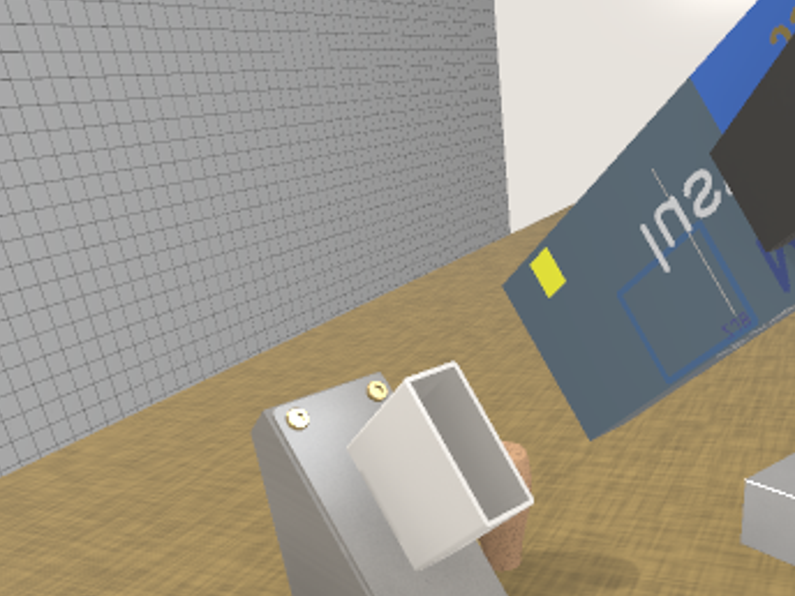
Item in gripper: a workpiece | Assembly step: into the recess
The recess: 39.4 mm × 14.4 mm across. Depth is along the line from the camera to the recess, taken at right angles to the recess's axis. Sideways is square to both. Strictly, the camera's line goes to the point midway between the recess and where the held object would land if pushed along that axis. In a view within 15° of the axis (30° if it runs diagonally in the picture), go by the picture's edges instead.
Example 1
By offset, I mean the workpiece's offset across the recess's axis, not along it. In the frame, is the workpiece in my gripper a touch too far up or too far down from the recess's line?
up
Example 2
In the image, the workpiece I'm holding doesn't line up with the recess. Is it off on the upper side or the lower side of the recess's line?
upper
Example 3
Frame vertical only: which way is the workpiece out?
Toward the top
